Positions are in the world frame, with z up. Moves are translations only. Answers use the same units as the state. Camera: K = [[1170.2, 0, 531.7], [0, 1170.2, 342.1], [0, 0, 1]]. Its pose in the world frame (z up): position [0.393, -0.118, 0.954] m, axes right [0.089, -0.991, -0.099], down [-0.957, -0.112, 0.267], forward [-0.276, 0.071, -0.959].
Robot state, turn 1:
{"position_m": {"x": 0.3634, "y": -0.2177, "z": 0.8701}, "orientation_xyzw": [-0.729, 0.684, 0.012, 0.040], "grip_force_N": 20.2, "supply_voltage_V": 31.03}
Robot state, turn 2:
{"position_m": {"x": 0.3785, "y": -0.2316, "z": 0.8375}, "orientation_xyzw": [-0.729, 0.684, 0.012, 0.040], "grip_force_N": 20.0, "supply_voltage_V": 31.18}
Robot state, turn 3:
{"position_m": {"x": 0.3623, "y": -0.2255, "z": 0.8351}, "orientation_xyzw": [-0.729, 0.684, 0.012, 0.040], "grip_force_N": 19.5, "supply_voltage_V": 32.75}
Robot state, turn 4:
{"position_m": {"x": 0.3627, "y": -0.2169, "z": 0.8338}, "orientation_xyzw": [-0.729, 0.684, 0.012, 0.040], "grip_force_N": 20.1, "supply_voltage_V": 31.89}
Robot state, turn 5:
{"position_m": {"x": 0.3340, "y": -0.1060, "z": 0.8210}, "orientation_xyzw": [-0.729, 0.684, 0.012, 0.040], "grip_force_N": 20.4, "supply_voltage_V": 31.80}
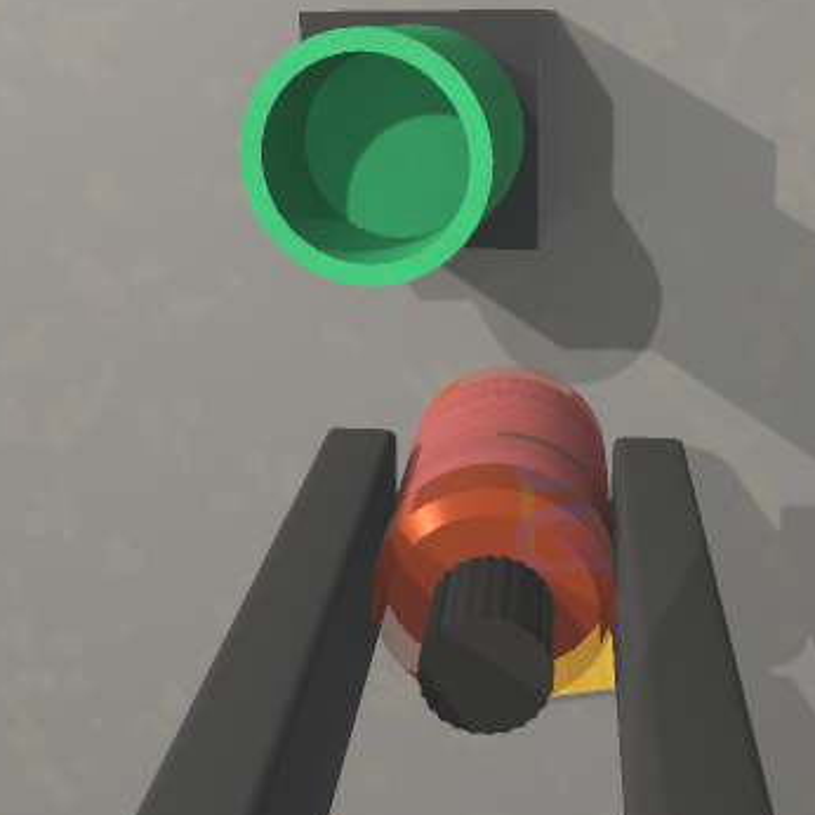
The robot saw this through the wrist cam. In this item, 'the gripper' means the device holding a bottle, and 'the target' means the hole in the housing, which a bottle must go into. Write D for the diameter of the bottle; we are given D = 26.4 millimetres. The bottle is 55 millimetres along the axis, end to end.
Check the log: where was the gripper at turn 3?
{"x": 0.3623, "y": -0.2255, "z": 0.8351}

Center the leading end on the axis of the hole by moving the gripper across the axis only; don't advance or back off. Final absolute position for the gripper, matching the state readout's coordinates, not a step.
{"x": 0.3715, "y": -0.0821, "z": 0.8210}

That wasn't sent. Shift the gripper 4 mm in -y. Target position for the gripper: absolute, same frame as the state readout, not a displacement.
{"x": 0.3340, "y": -0.1100, "z": 0.8210}
